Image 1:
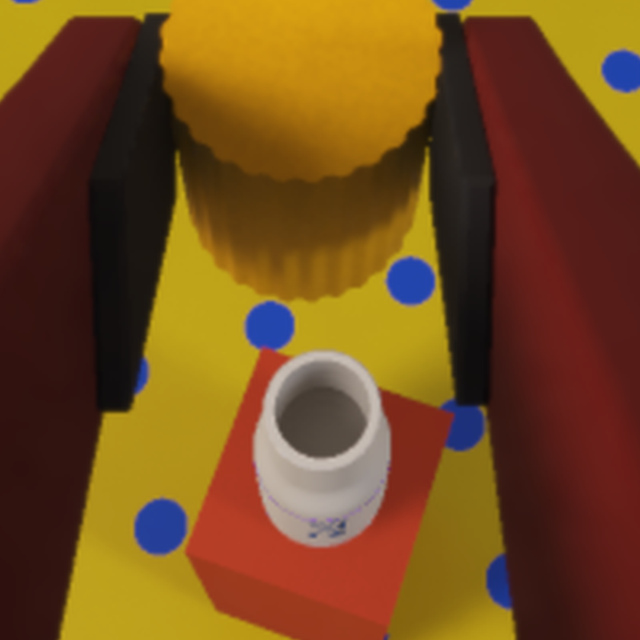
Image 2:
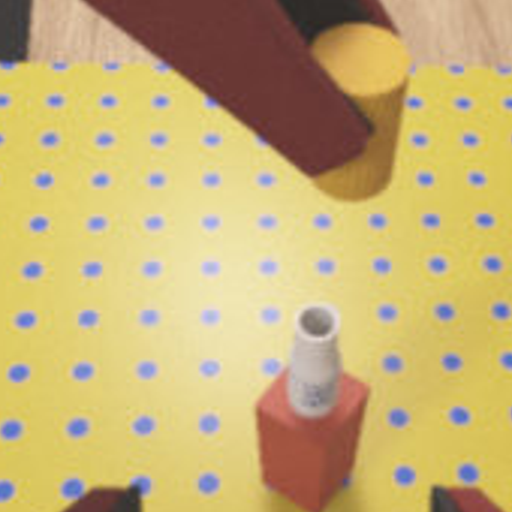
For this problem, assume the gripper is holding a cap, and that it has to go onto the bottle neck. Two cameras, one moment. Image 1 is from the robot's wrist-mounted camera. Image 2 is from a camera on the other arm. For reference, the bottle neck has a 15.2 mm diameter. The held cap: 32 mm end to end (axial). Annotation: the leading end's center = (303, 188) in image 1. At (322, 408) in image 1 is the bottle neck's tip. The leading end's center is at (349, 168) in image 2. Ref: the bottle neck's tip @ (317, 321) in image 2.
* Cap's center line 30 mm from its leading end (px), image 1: (302, 56)
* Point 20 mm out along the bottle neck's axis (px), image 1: (322, 371)
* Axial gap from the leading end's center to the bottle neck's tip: 68.1 mm
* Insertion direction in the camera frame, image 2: [-0.06, 0.42, 0.90]
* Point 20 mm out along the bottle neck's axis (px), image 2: (319, 285)
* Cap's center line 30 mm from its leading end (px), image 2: (359, 65)
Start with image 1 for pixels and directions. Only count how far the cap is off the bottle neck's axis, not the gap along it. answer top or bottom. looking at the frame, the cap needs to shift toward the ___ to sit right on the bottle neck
bottom
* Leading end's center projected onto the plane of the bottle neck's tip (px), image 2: (335, 321)
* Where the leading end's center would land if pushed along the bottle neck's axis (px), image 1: (309, 364)
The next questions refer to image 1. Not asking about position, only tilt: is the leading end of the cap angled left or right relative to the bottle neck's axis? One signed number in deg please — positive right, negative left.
0
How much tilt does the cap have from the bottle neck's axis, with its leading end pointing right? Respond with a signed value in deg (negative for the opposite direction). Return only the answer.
0
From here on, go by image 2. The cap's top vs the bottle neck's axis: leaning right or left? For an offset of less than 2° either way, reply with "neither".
neither
